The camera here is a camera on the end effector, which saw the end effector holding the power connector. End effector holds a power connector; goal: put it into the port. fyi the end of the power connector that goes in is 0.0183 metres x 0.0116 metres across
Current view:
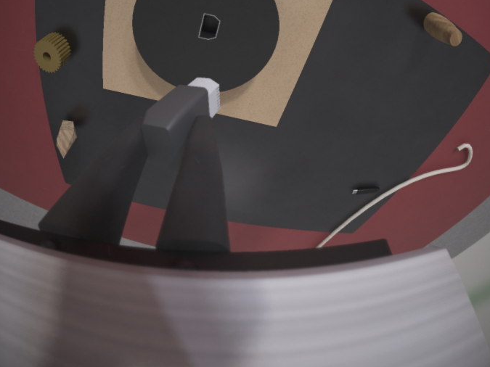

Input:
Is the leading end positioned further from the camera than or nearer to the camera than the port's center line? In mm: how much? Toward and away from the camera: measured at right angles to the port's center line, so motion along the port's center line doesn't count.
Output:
6.0 mm further
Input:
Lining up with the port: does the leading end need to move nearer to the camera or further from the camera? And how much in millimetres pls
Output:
6.0 mm nearer
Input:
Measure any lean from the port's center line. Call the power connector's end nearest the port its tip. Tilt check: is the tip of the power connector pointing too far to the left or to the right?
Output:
right
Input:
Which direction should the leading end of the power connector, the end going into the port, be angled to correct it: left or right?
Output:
left
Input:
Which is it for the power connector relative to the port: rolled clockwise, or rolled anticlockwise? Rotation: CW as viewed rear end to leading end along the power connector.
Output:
Anticlockwise
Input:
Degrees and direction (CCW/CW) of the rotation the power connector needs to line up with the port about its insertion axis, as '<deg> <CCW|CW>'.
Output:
17 CW
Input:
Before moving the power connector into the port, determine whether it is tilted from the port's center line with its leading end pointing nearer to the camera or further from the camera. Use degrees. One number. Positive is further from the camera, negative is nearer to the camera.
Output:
+2
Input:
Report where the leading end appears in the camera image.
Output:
(209, 95)
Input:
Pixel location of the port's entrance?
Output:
(209, 27)
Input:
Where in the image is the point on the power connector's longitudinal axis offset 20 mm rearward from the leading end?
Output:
(191, 113)
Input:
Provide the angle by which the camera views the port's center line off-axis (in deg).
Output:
19
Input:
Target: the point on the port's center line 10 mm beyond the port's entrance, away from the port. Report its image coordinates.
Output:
(208, 31)
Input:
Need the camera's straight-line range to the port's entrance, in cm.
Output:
20.7 cm
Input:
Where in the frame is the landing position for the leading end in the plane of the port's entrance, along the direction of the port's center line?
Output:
(221, 38)
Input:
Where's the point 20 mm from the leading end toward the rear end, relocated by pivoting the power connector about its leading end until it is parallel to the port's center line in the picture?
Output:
(204, 119)
